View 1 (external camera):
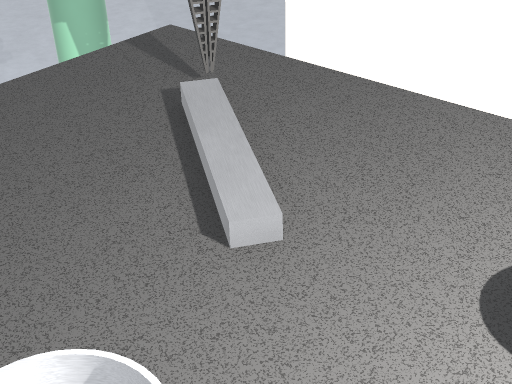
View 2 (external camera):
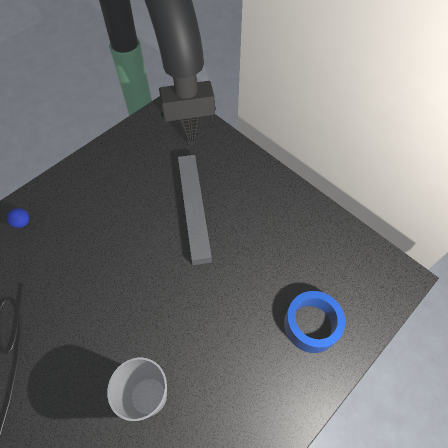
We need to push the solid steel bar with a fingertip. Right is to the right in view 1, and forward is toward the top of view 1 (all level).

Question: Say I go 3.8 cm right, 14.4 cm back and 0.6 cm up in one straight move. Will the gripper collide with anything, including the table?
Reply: Yes
